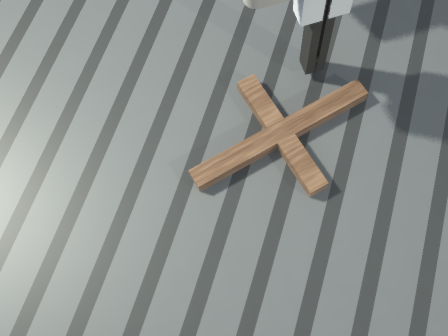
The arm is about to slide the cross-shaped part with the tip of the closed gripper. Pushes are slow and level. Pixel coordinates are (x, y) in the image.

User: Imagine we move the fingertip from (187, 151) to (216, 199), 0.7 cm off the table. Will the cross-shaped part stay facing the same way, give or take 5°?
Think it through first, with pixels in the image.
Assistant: In the image, it goes mostly down.
The center of mass is at (280, 133).
The push's line passes left of the center of mass.
Pushing down, left of the center of mass, turns it counterclockwise.
Answer: No
